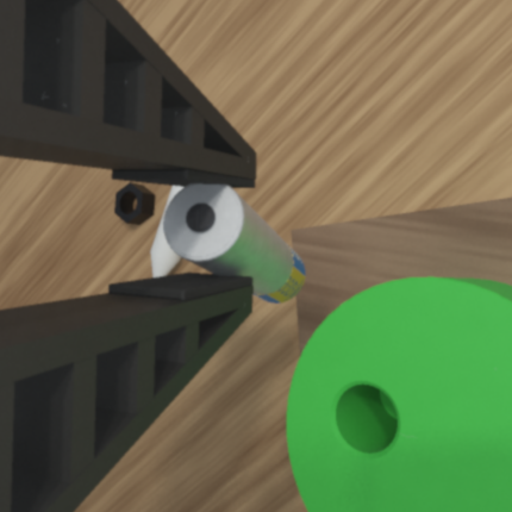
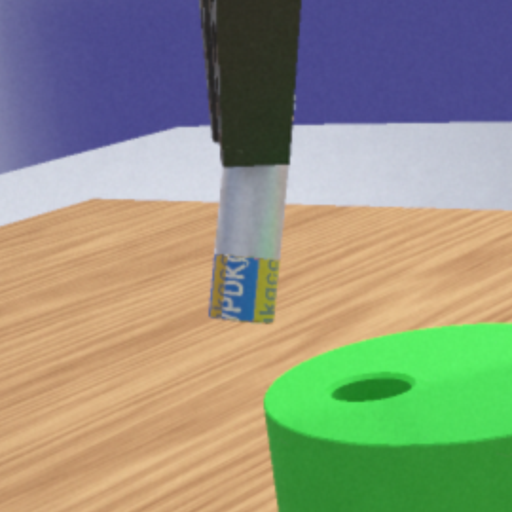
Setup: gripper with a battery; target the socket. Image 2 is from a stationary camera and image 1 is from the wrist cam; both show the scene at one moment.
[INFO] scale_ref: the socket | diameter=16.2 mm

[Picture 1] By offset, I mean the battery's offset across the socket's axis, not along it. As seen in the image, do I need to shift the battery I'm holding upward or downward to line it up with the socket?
downward
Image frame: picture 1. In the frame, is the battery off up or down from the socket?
up
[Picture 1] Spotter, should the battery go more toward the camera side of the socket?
Yes
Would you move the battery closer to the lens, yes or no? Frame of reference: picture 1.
Yes
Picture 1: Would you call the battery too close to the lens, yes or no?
No
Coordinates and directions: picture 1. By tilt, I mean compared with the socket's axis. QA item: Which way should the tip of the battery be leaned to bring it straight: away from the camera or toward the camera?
The tip should be leaned 17° toward the camera.
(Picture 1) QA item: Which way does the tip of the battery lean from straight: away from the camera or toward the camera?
The tip leans 17° away from the camera.
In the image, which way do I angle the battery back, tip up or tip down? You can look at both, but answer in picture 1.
Tip up
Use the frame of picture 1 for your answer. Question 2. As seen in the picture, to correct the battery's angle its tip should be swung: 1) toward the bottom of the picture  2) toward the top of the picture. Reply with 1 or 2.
2
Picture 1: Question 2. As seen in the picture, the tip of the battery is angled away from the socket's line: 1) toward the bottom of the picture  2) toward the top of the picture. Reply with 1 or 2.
1
